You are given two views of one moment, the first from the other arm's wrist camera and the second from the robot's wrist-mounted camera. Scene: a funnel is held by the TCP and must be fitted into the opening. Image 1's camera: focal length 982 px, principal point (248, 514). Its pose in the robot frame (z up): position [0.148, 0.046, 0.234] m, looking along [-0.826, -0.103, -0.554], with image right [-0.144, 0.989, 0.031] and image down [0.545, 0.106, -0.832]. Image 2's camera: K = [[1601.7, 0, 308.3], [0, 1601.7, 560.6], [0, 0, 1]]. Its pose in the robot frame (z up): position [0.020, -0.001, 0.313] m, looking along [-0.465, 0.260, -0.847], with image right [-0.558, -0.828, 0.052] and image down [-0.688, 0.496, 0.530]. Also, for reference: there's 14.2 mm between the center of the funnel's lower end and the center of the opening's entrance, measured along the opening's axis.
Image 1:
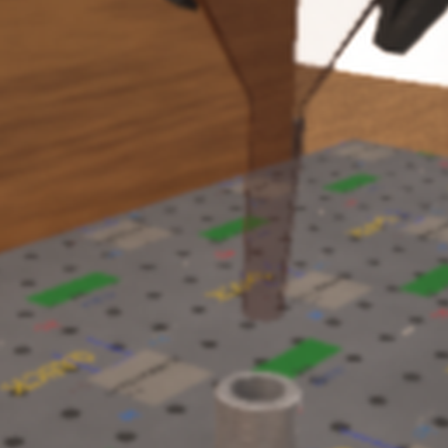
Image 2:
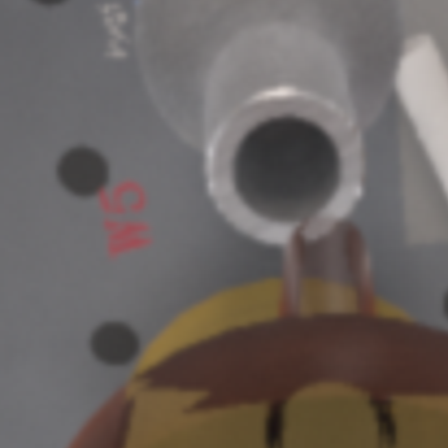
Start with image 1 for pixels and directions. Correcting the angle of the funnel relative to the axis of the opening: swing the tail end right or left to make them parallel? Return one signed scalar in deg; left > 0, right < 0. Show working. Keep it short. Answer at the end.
Tip at (261, 312)
50 mm back along its center line: (282, 39)
If it were straight, that would be at (273, 36)
The difference has a component of 9.2 px right
At about 5.92 px/mm, that's 9.2 / 5.92 = 1.6 mm
Its tail end leans asin(1.6 / 50) = 2° that way, so its tip points left
So: 2
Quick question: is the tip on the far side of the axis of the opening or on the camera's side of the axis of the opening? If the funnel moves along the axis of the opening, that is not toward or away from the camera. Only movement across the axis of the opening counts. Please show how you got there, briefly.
Image 1: tip at (261, 312), opening at (258, 388)
Image 2: tip at (326, 254), opening at (286, 170)
Let g be the gap along the axis, d the offset away from image 1's camera, and s the offset to the right in image 1
s ≈ 0.1 mm
In image 1 it looks 15.1 mm out along the axis: 0.9 g + 0.44 d = 15.1
In image 2 it looks 8.7 mm out along the axis: 0.32 g + 0.78 d + 0.53 s = 8.7
Solving: g = 14.2 mm, d = 5.3 mm
So: Far side
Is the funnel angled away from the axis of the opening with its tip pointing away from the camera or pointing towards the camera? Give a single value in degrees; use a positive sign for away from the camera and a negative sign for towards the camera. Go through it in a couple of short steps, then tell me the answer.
If it were straight, the funnel would be seen about 68° from end-on
It's seen about 65° from end-on
Its tail end leans 68 - 65 = 3° towards the camera, so its tip points away from the camera
So: 3
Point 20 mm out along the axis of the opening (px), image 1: (262, 294)
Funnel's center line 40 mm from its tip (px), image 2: (330, 432)
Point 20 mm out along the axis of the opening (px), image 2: (295, 237)
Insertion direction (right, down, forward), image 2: [-0.05, -0.53, 0.85]
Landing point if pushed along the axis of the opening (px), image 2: (318, 206)
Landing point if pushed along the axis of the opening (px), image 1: (259, 377)
